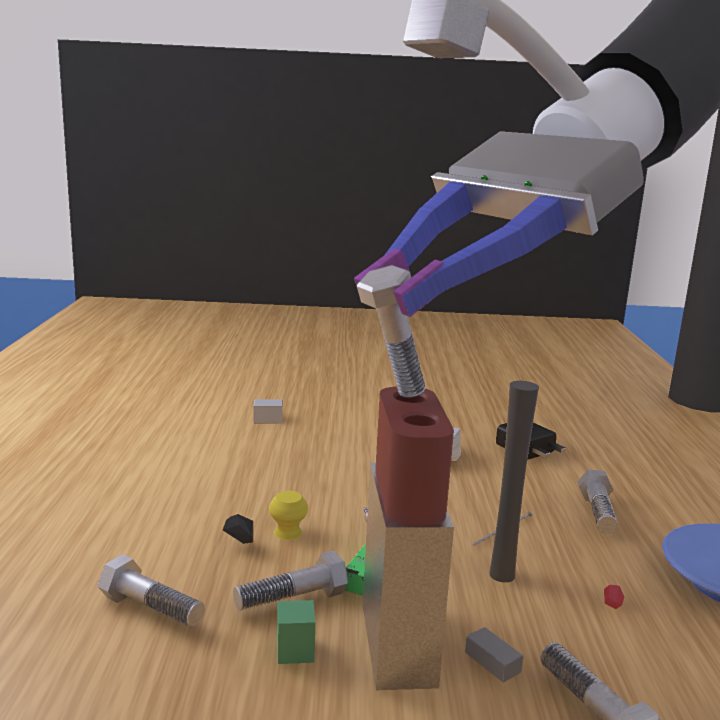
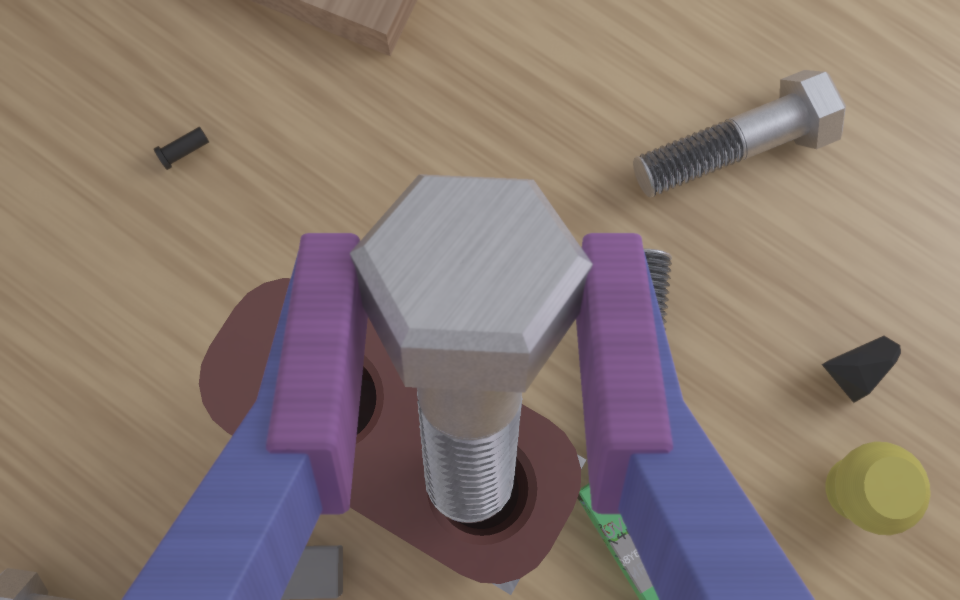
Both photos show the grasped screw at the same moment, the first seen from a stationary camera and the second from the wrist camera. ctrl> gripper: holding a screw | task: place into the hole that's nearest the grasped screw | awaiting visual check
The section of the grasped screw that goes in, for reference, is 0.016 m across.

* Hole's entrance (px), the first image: (410, 396)
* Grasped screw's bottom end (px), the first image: (412, 390)
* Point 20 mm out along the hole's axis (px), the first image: (412, 363)
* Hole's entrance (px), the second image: (482, 488)
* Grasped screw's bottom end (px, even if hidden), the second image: (469, 482)
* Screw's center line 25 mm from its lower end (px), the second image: (469, 423)
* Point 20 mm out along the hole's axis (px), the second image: (483, 486)
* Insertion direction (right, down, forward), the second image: [0.00, 0.20, 0.98]
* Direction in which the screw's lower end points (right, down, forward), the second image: [-0.01, 0.53, 0.84]
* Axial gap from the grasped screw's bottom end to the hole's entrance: 5 mm
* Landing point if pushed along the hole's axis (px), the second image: (469, 483)
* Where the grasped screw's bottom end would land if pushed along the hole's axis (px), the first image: (411, 398)
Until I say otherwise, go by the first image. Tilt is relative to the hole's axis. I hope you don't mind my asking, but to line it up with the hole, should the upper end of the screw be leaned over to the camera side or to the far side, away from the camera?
Far side
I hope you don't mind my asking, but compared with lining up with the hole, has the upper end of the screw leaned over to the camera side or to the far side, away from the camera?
Camera side
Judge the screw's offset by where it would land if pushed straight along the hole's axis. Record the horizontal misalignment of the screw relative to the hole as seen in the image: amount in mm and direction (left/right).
1 mm right
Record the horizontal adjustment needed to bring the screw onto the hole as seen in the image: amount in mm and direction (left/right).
1 mm left
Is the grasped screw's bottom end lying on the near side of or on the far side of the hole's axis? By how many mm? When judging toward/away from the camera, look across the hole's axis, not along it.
Near side, 2 mm
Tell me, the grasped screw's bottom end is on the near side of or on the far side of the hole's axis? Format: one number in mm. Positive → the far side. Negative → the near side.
-2
